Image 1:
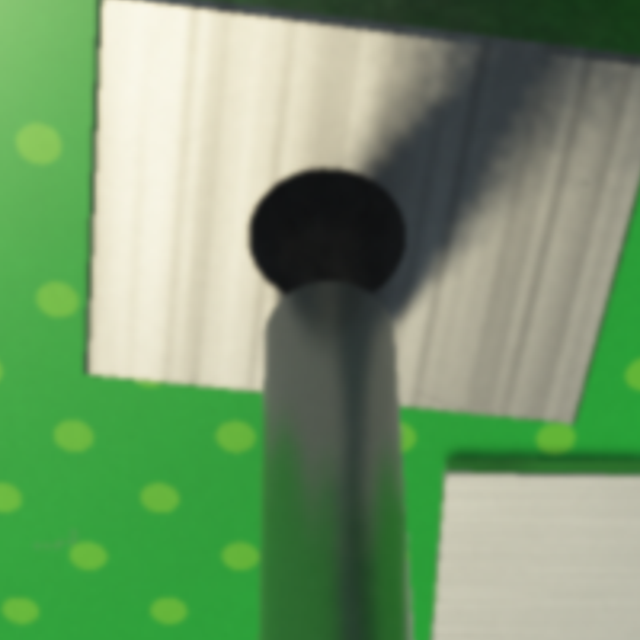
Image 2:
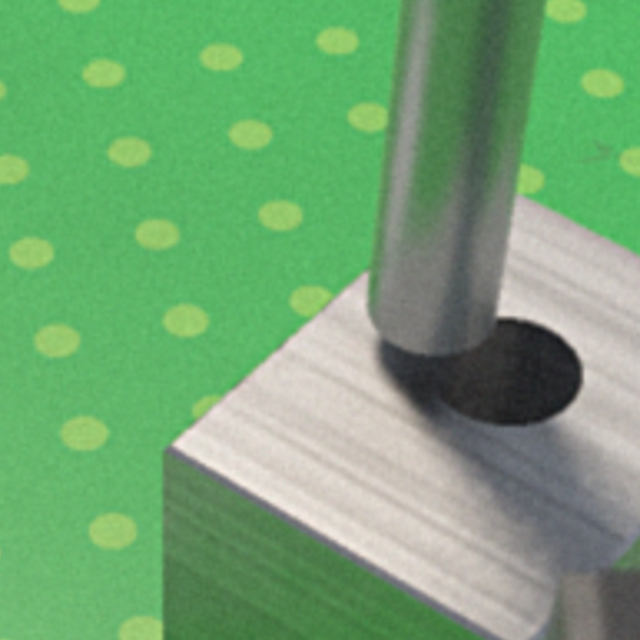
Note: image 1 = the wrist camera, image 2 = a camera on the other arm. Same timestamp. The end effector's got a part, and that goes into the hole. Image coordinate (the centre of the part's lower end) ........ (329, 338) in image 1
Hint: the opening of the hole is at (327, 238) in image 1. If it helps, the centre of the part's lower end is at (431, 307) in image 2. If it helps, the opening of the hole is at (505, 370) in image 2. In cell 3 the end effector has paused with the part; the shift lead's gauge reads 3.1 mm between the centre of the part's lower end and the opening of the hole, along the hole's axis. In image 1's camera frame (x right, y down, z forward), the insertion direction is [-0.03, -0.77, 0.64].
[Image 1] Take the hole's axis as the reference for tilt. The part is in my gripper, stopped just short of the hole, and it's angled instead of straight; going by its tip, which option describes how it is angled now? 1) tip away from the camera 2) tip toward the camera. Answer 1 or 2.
1
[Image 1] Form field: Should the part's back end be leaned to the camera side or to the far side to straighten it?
The back end should be leaned 2.3° to the far side.
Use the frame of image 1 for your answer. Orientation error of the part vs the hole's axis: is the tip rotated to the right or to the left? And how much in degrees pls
left, 0.1 degrees
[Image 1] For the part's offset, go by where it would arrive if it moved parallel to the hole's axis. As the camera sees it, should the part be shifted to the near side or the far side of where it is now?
the near side
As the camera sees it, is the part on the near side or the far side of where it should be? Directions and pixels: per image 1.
the far side
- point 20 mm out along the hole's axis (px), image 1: (330, 425)
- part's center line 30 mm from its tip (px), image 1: (335, 629)
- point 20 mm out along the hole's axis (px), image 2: (530, 149)
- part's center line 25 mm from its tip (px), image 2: (469, 25)
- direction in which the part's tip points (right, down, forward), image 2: [-0.05, 0.66, 0.75]
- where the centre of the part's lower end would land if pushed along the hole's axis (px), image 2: (428, 339)
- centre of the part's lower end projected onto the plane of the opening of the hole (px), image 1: (329, 312)
